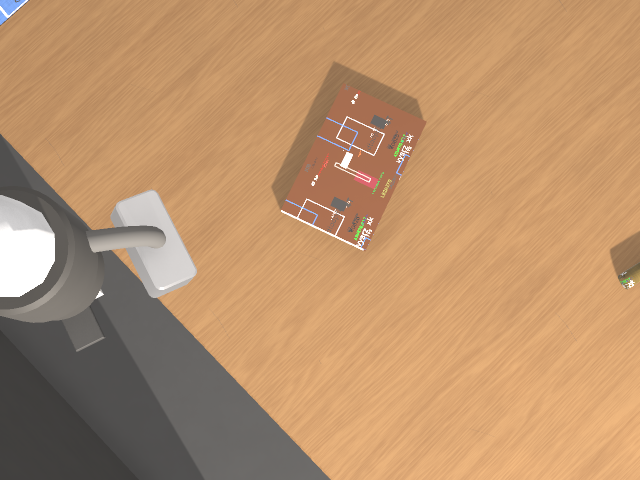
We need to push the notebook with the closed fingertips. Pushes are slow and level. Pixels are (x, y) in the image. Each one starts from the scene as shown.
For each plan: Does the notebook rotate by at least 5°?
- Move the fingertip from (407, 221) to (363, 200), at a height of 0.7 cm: Yes.
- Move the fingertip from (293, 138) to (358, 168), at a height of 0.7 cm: No.
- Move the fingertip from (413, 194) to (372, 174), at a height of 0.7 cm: No.
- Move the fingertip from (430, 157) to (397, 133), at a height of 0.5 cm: Yes.
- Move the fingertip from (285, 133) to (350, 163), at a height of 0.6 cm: No.
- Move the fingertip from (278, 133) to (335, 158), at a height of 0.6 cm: No.
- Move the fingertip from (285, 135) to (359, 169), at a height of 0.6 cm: No.
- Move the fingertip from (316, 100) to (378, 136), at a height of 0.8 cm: Yes.
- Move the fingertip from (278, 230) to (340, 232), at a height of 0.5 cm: Yes.
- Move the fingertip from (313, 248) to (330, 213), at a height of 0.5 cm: No.
